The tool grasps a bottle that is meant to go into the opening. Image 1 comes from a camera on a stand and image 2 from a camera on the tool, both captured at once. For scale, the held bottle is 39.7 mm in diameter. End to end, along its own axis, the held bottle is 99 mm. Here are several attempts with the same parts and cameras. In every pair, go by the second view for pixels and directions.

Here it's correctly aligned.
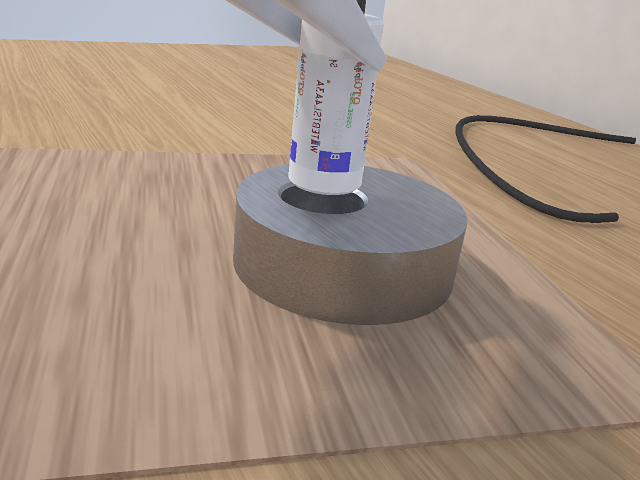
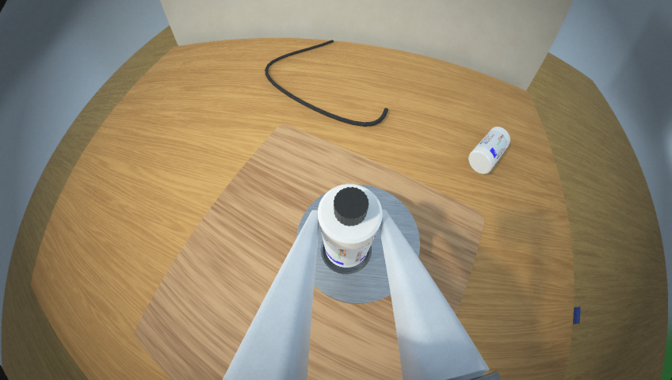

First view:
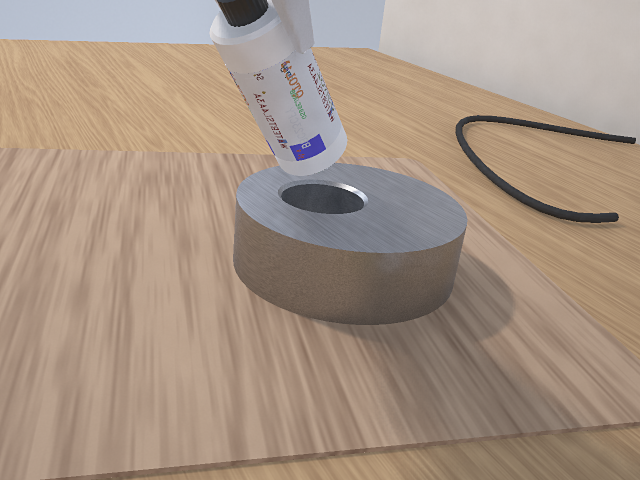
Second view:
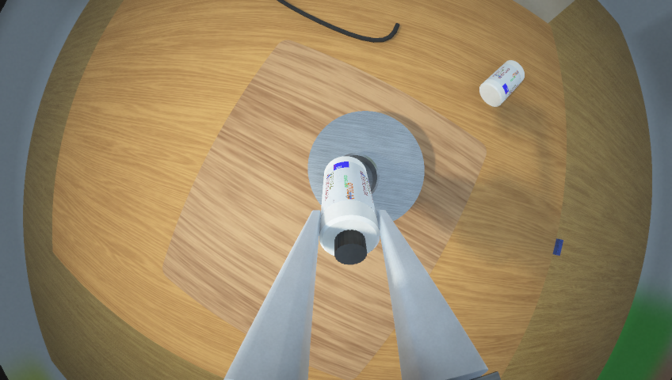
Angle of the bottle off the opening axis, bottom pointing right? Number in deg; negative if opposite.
0

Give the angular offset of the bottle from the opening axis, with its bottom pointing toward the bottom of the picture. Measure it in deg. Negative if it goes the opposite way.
-35

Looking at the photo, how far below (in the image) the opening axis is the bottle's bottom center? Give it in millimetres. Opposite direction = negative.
0

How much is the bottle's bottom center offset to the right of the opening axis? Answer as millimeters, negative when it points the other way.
-11
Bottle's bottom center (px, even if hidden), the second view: (345, 174)
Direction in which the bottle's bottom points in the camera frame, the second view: [-0.01, -0.54, 0.84]
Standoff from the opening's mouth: 22 mm

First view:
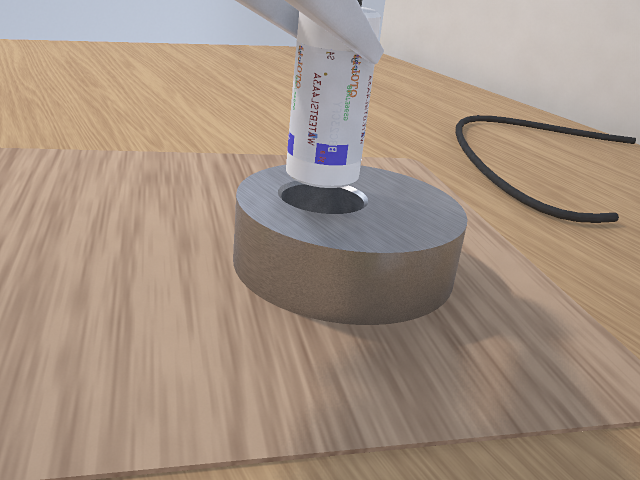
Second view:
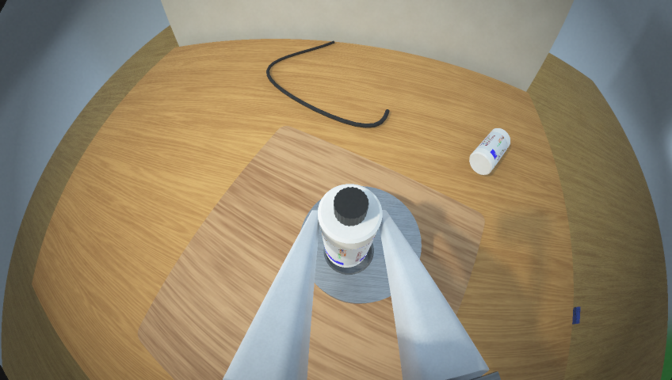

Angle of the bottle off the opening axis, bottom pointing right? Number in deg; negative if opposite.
0

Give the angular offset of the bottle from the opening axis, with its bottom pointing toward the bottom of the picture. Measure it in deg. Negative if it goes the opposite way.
0

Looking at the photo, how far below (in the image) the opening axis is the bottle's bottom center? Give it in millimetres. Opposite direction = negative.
0

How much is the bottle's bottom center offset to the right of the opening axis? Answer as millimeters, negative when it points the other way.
-3
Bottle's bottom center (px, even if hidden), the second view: (346, 247)
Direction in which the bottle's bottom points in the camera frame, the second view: [0.00, 0.48, 0.88]
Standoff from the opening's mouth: 11 mm

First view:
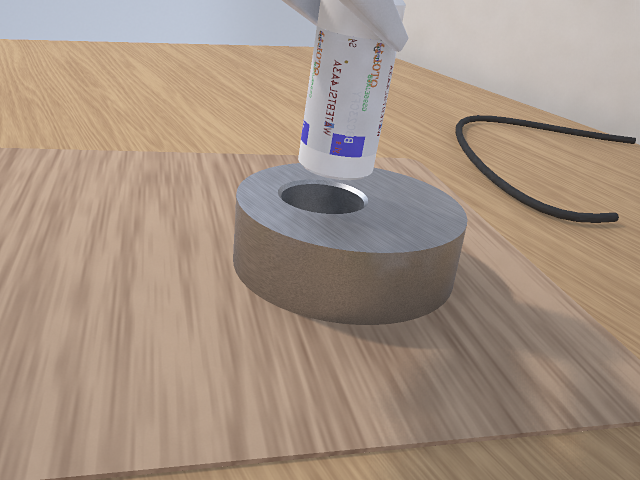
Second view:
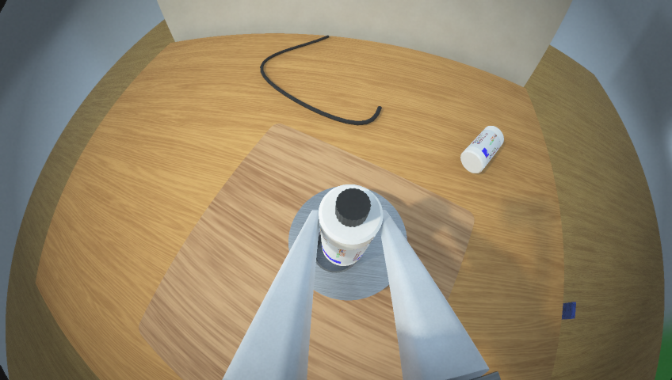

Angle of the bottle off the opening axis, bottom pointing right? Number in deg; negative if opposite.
-2

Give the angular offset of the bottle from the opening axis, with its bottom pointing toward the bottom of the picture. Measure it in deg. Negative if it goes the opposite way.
1

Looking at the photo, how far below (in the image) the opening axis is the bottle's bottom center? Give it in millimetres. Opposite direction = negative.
1

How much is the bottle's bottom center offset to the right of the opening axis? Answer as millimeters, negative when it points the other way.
7
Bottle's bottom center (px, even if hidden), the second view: (343, 245)
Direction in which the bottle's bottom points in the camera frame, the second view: [-0.04, 0.46, 0.89]
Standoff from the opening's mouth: 19 mm

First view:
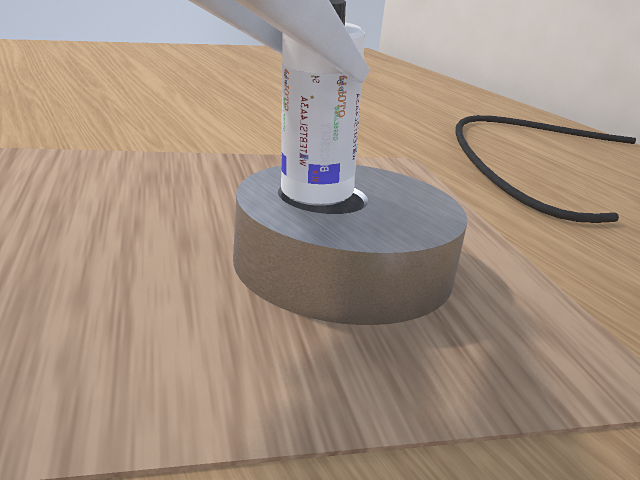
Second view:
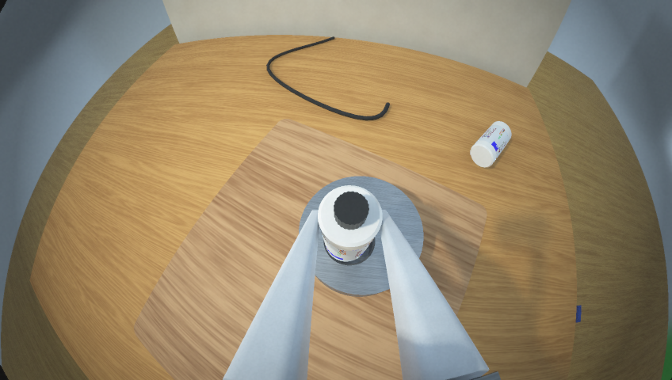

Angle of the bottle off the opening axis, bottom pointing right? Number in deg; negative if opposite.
-1

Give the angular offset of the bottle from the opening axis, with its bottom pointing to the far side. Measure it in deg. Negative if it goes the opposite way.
5

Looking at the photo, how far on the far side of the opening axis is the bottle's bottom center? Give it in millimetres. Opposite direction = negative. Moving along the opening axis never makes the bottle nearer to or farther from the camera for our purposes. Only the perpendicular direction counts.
-2

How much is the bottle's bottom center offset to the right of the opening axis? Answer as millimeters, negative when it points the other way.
-3
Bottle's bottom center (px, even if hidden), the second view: (346, 241)
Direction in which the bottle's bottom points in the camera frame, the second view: [0.00, 0.40, 0.92]
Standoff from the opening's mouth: 2 mm

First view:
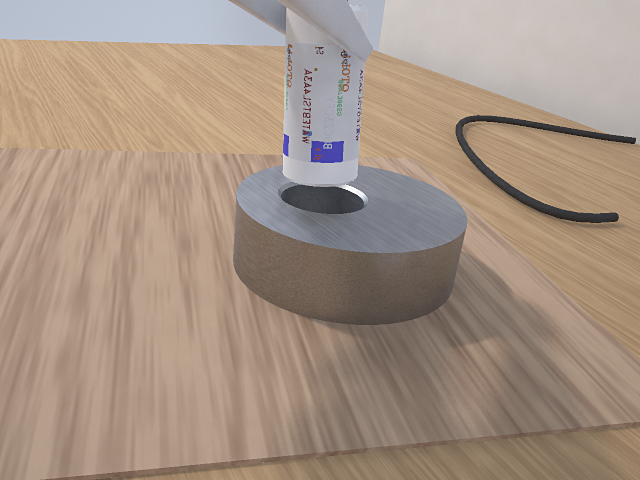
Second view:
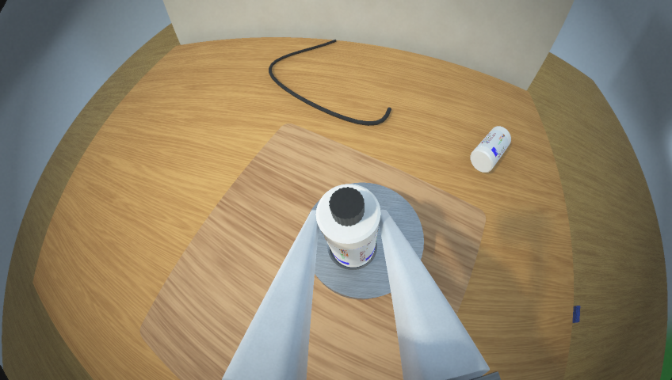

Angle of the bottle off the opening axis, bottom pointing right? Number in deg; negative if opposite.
5

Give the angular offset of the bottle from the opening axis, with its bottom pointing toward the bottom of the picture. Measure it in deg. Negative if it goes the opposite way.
0

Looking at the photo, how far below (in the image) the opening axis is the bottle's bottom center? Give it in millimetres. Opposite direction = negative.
4

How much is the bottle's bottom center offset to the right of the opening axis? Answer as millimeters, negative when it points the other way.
0
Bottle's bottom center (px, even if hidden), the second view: (353, 247)
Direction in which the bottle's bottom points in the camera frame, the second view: [0.09, 0.48, 0.87]
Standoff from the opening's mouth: 12 mm
